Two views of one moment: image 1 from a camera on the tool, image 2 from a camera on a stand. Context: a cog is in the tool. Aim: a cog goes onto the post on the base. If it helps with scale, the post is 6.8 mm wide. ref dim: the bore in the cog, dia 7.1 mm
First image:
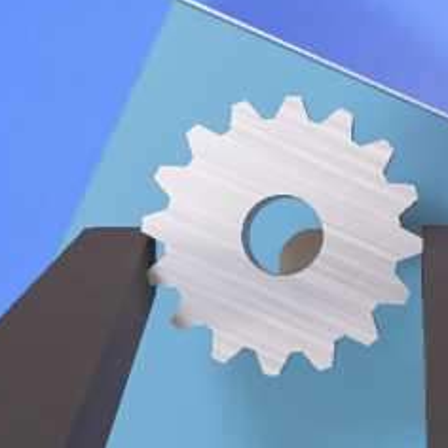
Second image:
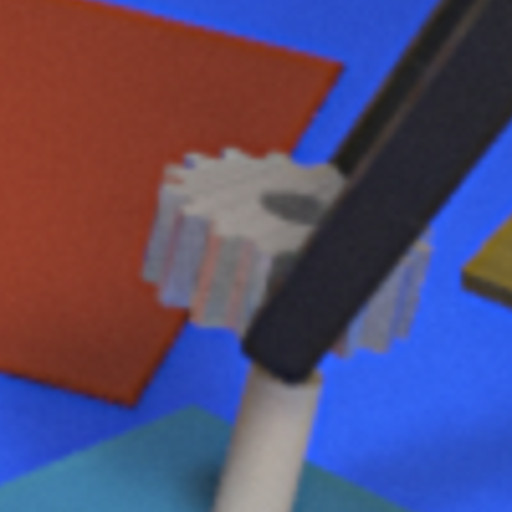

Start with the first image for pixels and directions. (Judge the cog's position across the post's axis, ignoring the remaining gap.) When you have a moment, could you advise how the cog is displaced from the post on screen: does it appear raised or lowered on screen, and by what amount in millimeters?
Raised, 2 mm
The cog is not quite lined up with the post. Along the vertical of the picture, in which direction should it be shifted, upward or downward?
Downward
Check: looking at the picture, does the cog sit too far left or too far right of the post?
Too far left
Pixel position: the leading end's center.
(288, 237)
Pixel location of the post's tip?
(314, 263)
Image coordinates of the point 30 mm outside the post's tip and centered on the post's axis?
(296, 261)
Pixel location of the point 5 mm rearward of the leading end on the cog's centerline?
(284, 235)
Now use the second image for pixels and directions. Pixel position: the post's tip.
(287, 370)
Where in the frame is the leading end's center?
(276, 297)
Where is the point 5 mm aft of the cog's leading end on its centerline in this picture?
(289, 245)
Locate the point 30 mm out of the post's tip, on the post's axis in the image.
(366, 59)
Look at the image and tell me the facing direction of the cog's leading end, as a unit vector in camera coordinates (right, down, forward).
[-0.24, 0.89, 0.39]
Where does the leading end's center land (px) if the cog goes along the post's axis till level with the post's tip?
(257, 371)
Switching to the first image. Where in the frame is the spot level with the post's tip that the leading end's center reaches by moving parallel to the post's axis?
(293, 238)
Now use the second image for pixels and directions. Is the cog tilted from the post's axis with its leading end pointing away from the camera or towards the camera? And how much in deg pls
0°
